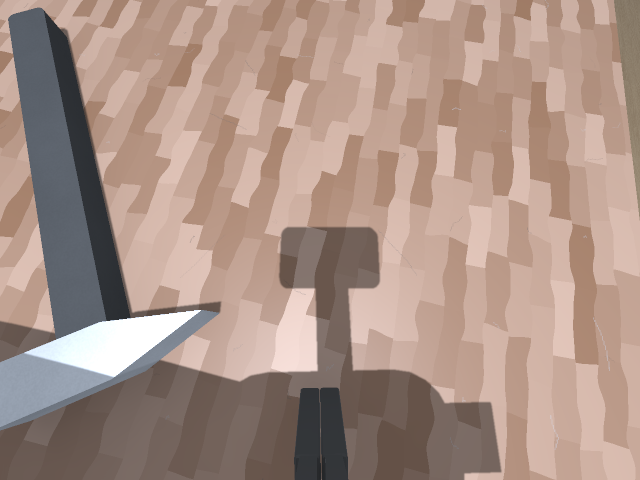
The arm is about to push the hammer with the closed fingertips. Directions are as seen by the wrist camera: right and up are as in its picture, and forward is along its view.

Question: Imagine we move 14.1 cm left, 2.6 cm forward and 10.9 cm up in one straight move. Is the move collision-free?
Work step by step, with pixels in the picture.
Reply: Path of the gripper's tip: (319, 397) to (28, 142)
Height above the table: 0.9 cm to 1.6 cm
After 4.9 cm, a finger hits the hammer at (209, 311).
Answer: No

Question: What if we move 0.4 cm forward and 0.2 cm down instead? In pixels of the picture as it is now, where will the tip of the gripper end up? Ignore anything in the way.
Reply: (319, 397)

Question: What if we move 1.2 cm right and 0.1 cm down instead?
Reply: (351, 399)
